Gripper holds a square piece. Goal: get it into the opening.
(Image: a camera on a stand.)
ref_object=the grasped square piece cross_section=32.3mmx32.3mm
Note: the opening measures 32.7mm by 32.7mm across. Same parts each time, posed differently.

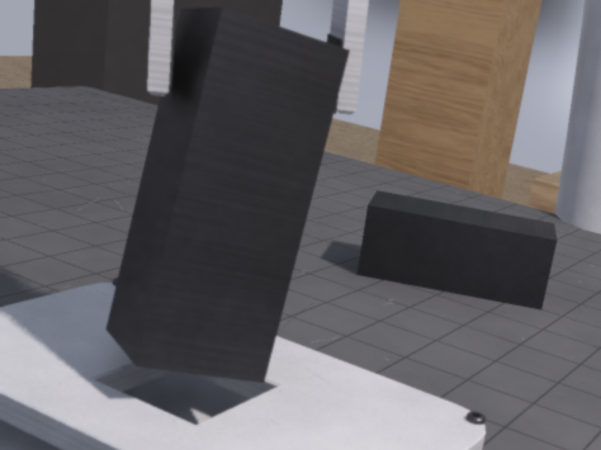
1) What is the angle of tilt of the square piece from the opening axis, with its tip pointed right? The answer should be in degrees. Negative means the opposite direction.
-7.7
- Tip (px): x=183, y=355
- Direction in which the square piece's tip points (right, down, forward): [-0.26, 0.96, 0.13]

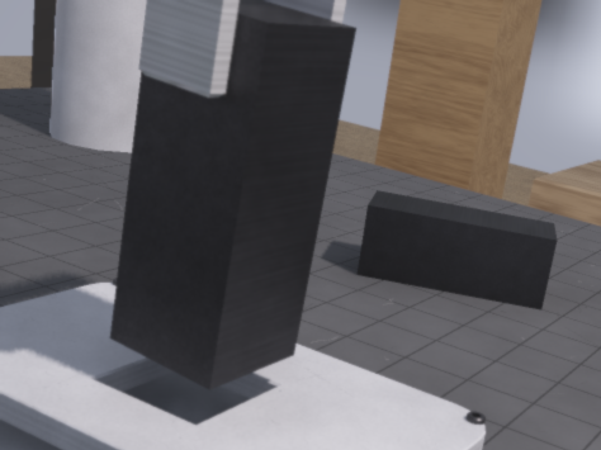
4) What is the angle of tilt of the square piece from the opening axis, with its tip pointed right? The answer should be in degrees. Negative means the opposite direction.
-2.4
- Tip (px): x=204, y=347
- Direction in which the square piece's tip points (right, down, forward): [-0.21, 0.91, 0.35]

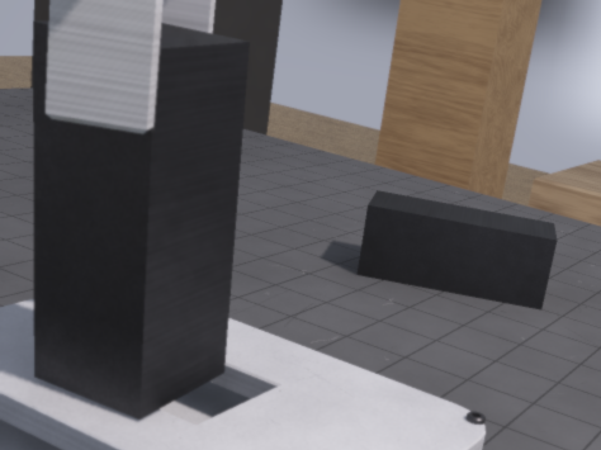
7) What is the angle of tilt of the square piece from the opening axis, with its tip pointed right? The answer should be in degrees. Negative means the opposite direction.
2.1
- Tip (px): x=132, y=374
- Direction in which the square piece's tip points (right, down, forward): [-0.14, 0.92, 0.37]

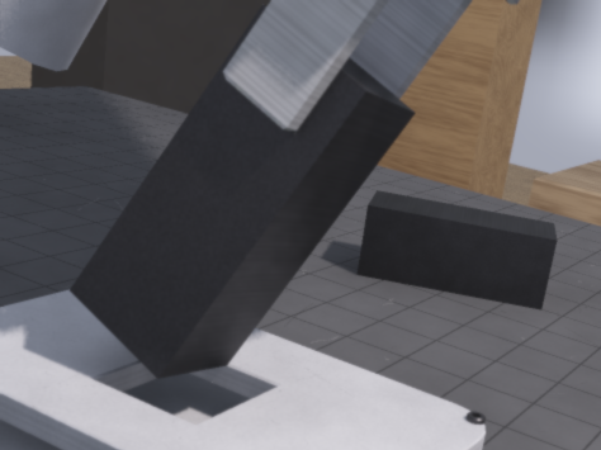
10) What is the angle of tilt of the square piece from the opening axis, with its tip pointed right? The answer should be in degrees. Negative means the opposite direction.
-27.2
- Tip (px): x=151, y=329
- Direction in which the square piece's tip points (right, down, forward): [-0.60, 0.76, 0.25]

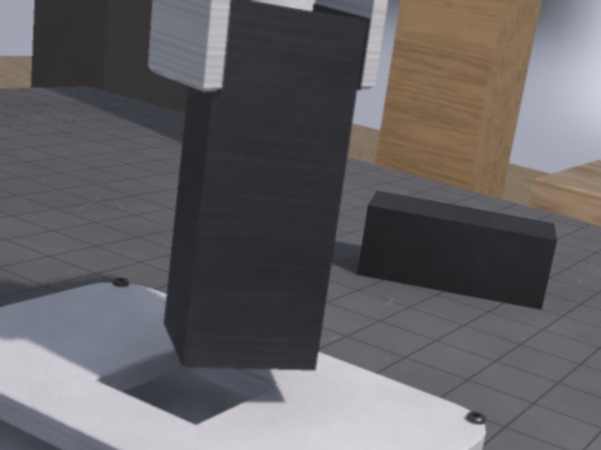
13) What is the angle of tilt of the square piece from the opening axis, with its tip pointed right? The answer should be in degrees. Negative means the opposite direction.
-0.5
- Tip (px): x=237, y=346
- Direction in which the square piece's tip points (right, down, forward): [-0.16, 0.95, 0.25]

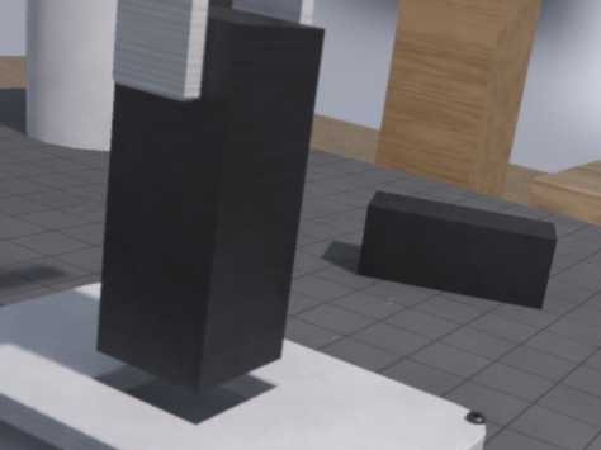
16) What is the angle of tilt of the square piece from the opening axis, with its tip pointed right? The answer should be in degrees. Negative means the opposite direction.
0.0
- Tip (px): x=191, y=354
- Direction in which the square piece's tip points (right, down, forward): [-0.16, 0.93, 0.32]

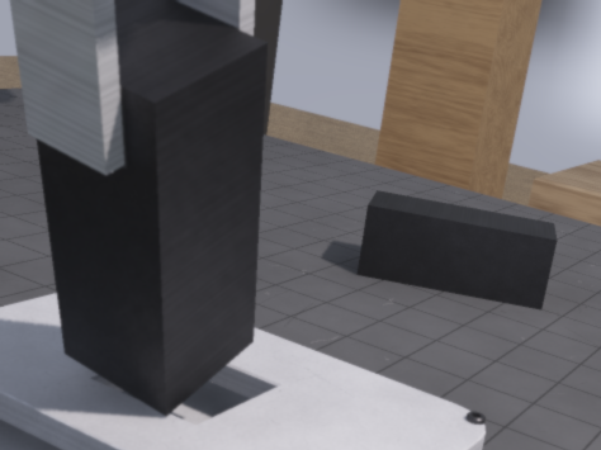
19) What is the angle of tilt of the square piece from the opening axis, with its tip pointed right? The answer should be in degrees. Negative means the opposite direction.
4.8
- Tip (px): x=161, y=347
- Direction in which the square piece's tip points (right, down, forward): [-0.14, 0.74, 0.66]

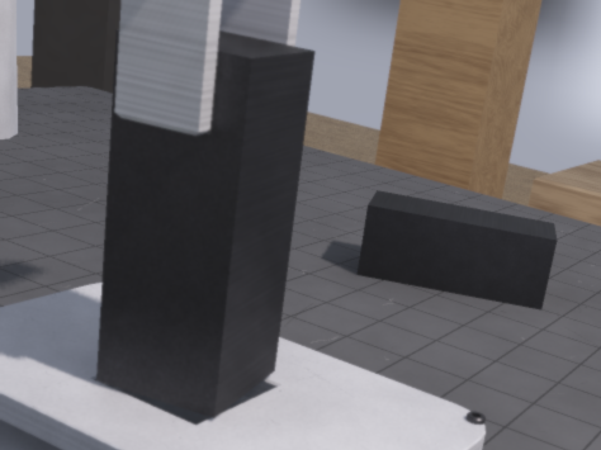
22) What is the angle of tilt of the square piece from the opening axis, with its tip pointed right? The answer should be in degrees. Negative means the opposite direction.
0.5
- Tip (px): x=189, y=375
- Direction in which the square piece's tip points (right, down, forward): [-0.16, 0.93, 0.34]
